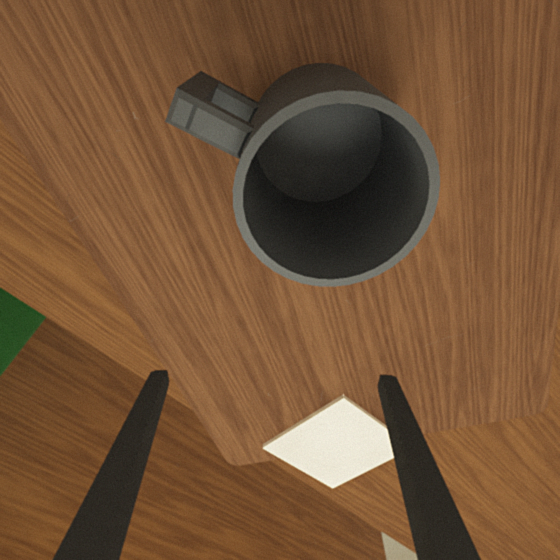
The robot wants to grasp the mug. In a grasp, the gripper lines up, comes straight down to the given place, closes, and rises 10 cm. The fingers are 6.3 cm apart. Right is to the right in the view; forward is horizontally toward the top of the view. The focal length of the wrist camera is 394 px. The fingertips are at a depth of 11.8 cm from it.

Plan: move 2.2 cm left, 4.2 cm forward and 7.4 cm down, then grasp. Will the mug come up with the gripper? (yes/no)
yes
